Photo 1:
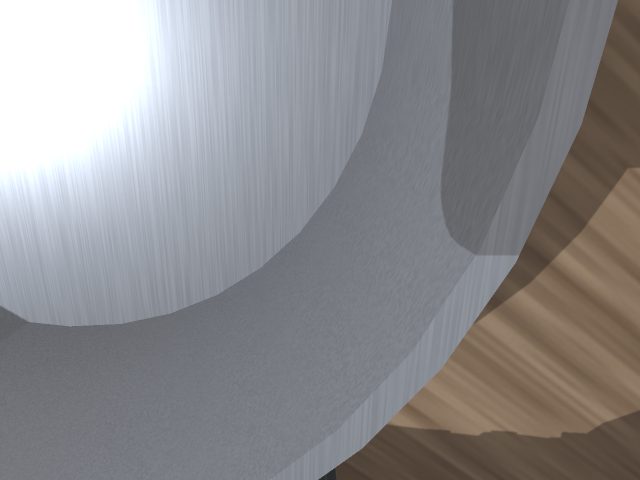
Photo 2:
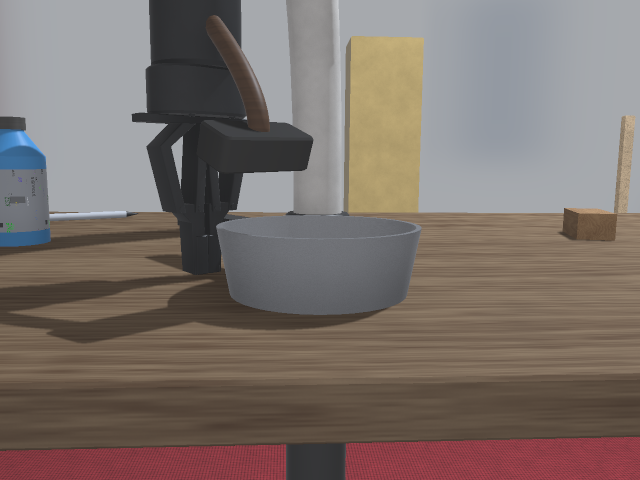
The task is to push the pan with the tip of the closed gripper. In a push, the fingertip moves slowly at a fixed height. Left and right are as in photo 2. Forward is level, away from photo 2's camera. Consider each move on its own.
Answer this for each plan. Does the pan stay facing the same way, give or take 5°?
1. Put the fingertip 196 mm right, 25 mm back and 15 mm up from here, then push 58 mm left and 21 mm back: No
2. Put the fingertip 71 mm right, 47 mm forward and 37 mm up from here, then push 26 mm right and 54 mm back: No
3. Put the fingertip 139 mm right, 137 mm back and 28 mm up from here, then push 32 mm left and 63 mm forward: Yes
